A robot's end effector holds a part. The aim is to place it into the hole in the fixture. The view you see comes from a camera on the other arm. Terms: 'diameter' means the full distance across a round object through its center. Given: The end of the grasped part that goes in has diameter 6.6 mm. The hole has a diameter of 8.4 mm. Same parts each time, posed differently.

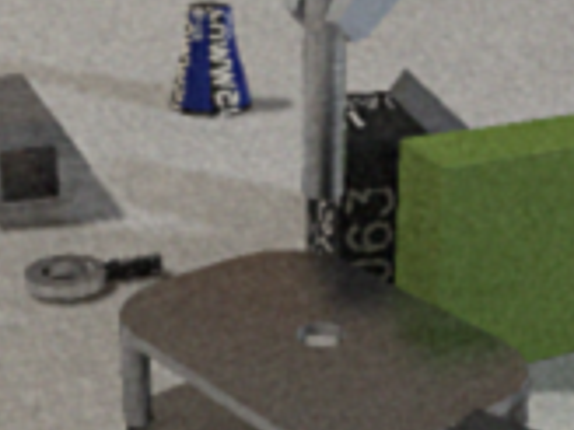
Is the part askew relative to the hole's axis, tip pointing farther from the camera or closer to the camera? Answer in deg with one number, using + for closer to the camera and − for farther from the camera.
0
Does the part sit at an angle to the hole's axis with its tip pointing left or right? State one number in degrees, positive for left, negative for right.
0
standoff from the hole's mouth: 25.2 mm

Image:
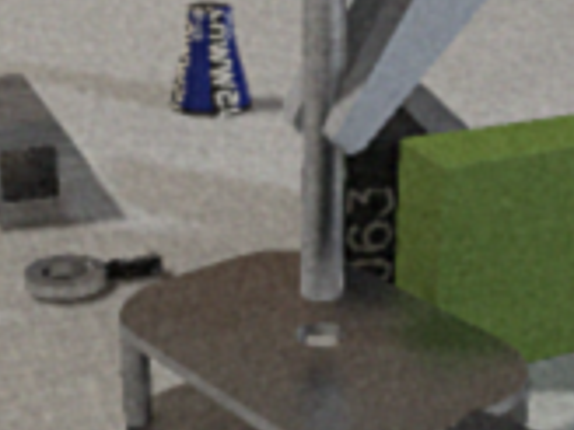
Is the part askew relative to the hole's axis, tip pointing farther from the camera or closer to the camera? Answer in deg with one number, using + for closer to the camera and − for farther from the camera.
0
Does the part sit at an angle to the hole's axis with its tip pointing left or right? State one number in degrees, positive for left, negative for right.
0
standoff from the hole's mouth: 7.7 mm

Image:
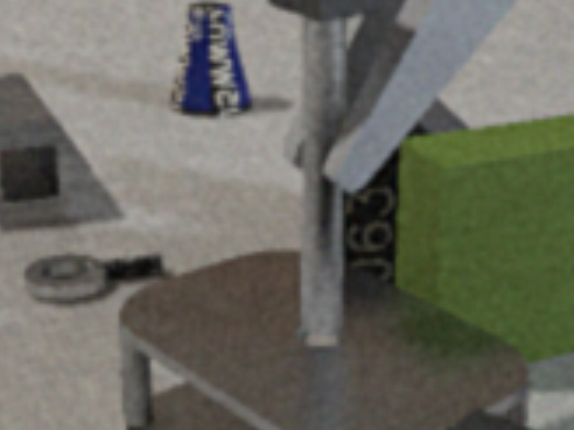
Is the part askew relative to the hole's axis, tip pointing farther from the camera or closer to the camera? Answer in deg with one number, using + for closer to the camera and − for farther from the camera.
0
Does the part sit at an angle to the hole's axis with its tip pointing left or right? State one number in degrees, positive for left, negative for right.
0
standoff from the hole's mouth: 1.3 mm

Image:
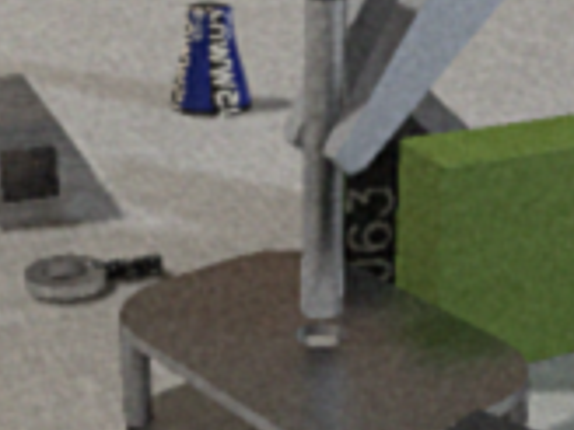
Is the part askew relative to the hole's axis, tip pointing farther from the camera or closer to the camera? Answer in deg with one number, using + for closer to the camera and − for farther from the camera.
0
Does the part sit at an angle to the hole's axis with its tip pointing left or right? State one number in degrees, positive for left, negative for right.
0
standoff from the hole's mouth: 4.5 mm

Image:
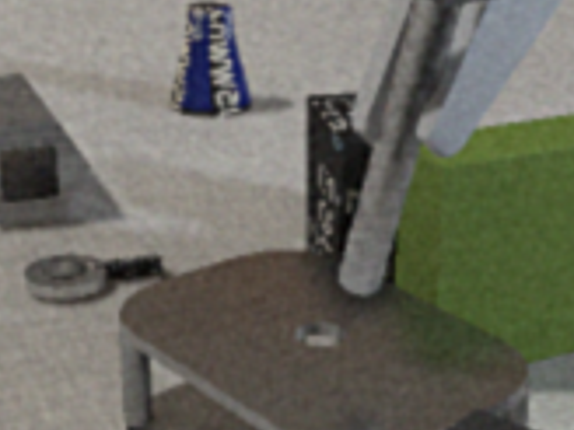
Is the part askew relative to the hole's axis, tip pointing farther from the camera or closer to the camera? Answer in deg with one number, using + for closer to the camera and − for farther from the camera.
-14
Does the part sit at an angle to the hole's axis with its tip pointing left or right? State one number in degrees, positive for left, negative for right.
+11
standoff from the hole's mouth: 12.8 mm

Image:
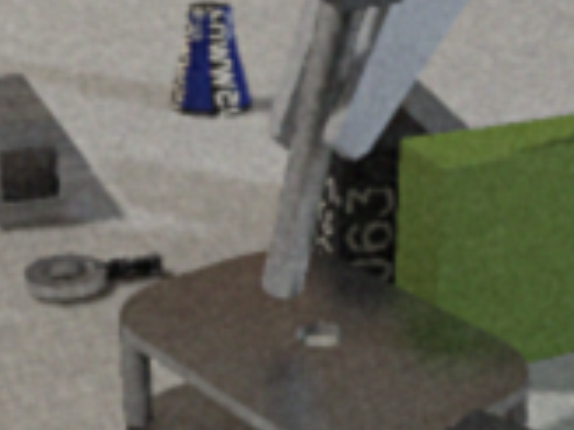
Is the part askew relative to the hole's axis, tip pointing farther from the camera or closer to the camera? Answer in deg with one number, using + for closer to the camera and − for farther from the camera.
-10
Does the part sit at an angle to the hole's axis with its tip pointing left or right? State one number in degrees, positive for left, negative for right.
+10
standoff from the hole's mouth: 7.4 mm

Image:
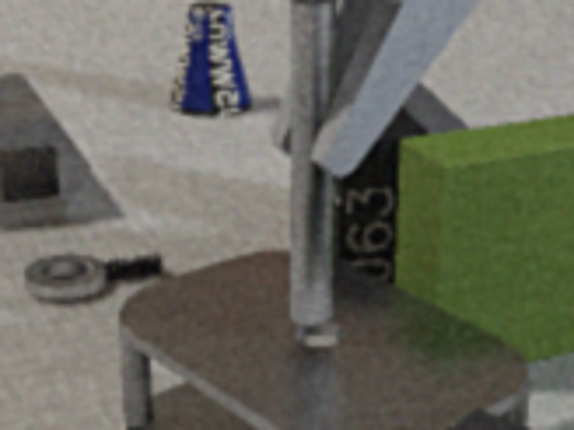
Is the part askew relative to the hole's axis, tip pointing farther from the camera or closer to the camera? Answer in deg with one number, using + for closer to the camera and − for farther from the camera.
0
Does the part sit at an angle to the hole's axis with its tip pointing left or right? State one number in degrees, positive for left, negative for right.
0
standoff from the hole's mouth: 3.9 mm

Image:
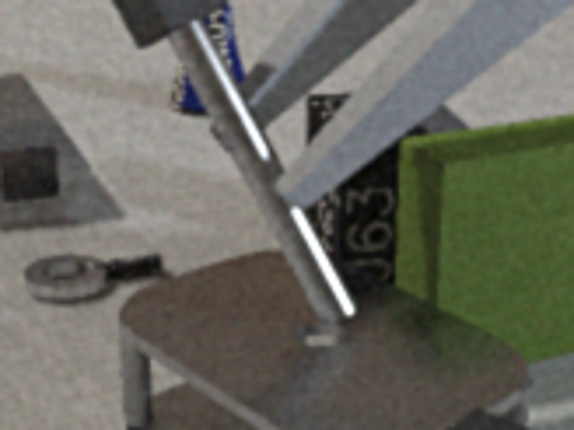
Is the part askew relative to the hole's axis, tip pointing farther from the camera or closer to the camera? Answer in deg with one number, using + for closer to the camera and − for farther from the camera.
+15
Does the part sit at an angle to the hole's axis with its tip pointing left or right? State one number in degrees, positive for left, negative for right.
-29
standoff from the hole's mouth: 1.9 mm
